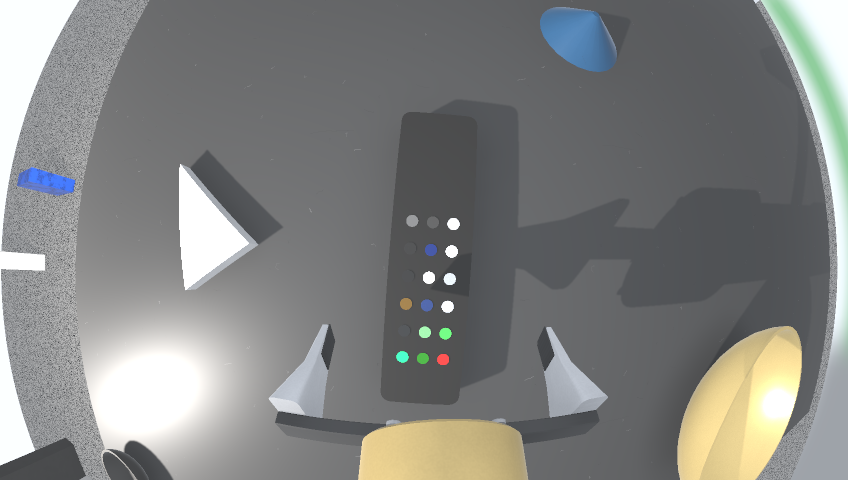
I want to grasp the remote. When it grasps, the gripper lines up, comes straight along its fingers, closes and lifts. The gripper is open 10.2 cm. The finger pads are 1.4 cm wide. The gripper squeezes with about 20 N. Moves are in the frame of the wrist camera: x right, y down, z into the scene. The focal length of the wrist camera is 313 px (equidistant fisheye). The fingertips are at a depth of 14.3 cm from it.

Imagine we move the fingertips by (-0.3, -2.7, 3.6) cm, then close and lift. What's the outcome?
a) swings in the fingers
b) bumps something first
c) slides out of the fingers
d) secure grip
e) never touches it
d

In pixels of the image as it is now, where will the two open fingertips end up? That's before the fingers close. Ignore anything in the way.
(343, 270) and (516, 274)

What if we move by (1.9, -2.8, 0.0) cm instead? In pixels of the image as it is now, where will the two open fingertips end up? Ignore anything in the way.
(369, 275) and (576, 277)

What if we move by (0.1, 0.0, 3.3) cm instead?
(349, 316) and (521, 319)

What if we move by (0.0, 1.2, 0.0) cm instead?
(334, 355) and (538, 356)

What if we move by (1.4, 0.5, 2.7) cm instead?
(371, 328) and (545, 328)

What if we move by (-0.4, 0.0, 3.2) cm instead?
(341, 316) and (514, 319)

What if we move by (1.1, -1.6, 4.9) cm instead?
(370, 286) and (530, 288)

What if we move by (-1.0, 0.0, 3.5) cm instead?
(332, 315) and (504, 319)

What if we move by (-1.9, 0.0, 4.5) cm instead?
(323, 310) and (485, 315)
